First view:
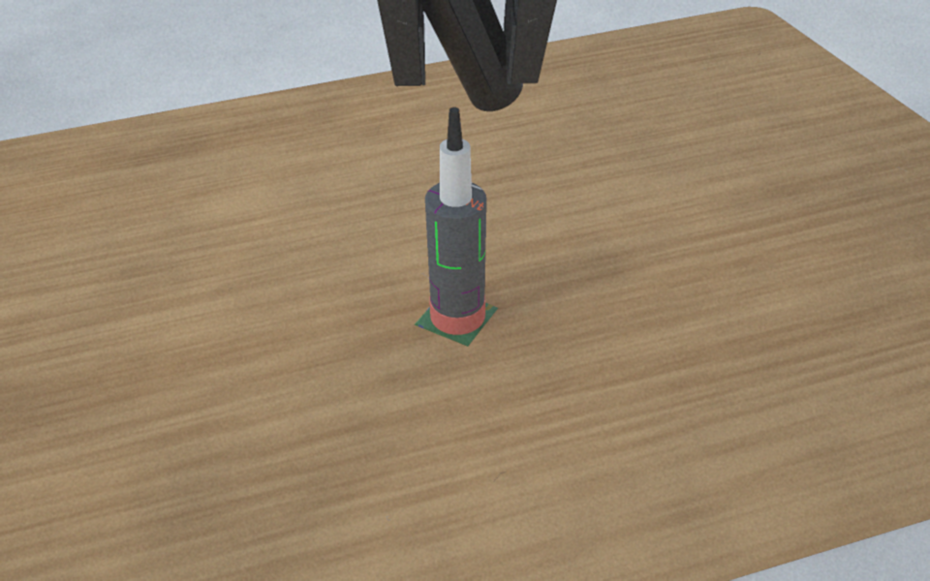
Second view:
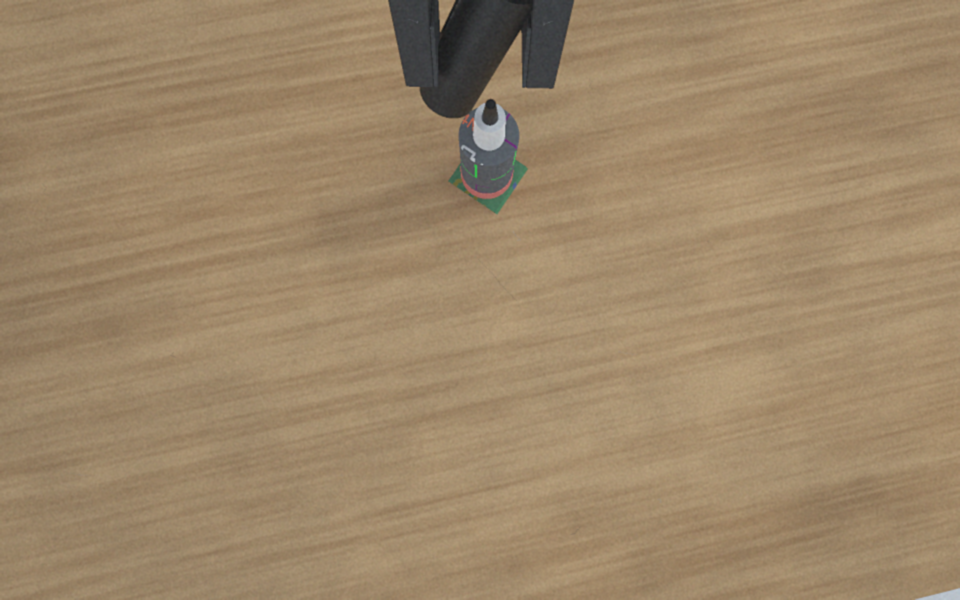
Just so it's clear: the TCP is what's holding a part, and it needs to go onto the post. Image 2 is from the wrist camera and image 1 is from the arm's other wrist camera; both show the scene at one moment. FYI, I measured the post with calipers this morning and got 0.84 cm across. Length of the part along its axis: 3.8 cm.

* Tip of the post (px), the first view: (454, 109)
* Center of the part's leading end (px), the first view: (496, 89)
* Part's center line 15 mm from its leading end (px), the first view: (475, 44)
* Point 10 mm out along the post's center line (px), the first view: (453, 71)
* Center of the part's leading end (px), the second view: (447, 93)
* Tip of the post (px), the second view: (490, 103)
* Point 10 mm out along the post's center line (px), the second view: (491, 89)
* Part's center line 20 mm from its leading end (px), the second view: (477, 37)
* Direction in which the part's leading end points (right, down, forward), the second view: [-0.35, 0.34, 0.87]
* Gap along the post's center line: 5.4 mm
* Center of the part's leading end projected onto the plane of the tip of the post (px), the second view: (448, 101)
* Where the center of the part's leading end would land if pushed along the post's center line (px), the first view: (495, 109)

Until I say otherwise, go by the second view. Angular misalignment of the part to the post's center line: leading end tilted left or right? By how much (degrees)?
21° left

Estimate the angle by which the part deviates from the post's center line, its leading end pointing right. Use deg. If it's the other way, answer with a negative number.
-21

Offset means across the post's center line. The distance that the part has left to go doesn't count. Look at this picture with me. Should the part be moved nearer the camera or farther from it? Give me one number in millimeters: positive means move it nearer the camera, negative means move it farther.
+0.8 mm

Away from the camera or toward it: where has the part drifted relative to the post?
Away from it

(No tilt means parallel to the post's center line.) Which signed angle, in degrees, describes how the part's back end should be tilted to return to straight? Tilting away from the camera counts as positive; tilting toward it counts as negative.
-17°

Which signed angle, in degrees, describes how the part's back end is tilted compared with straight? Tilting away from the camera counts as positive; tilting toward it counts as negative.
+17°

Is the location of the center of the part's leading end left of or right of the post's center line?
Left
